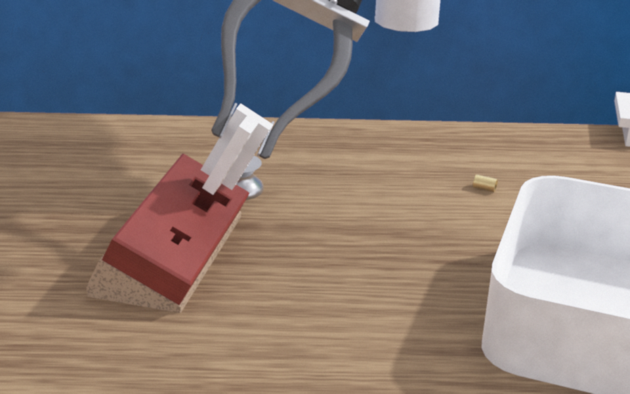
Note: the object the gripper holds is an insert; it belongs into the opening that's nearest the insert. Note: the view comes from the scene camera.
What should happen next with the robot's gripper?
Swing the insert's tail end 2° to the left, pivoting on its tip. Move the insert 2.4 mm toward the viewer. Then slide it straight in.
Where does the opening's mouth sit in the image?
(206, 197)
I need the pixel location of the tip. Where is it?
(214, 182)
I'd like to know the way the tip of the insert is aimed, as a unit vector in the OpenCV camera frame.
[-0.48, 0.70, 0.52]
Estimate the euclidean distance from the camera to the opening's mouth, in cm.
66.0 cm
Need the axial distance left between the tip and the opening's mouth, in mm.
11.4 mm
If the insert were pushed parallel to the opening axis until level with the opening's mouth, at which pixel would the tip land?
(207, 195)
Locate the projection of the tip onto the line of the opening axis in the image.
(213, 184)
